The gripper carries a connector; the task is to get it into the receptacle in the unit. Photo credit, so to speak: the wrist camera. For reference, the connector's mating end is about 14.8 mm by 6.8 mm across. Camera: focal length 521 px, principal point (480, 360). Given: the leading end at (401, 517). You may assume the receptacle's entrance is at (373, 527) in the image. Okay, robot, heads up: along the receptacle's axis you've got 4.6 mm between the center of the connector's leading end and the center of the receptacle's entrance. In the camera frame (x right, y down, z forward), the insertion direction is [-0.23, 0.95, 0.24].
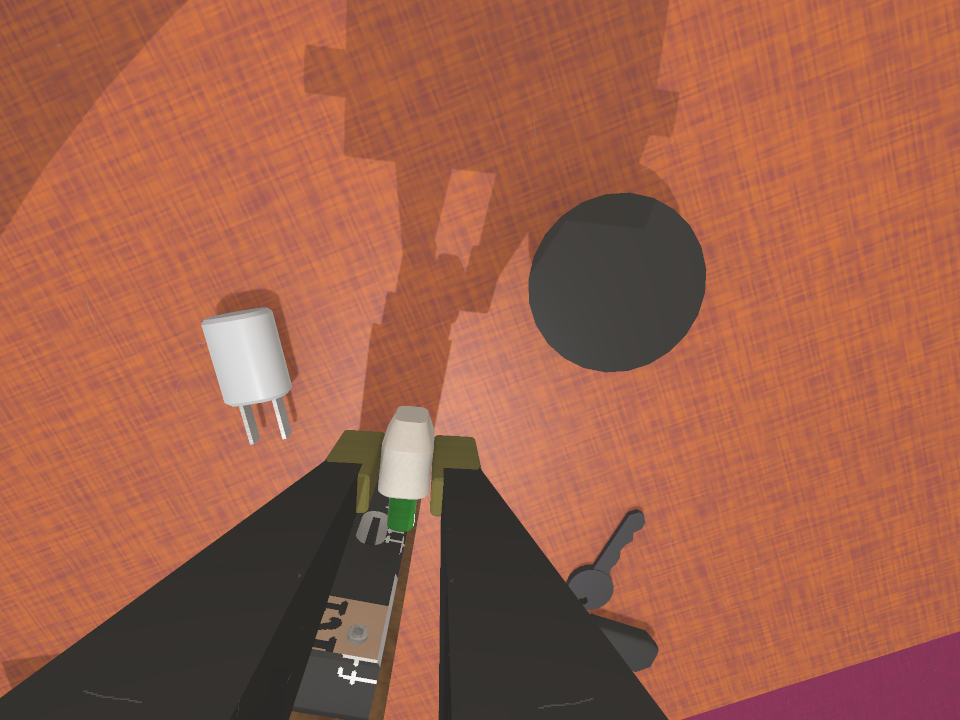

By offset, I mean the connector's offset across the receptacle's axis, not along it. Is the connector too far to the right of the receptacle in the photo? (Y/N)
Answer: Y
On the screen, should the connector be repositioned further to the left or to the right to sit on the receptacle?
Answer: It should be repositioned further to the left.
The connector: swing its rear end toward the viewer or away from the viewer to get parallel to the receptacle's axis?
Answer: Toward
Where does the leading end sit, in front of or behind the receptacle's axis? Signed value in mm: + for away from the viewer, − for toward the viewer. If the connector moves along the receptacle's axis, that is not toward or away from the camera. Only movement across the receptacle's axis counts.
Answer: -0.7
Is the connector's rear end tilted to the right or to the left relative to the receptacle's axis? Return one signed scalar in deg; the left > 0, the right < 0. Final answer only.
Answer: 5.9
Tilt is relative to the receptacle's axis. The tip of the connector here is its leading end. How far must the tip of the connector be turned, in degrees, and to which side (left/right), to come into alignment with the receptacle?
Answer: 5.9 degrees, left
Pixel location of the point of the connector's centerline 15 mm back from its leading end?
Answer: (407, 463)
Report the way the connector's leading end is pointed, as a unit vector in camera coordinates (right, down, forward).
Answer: [-0.12, 0.97, 0.19]
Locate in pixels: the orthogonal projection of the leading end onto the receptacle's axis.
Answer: (376, 511)
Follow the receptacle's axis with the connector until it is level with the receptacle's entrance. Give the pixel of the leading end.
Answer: (398, 532)
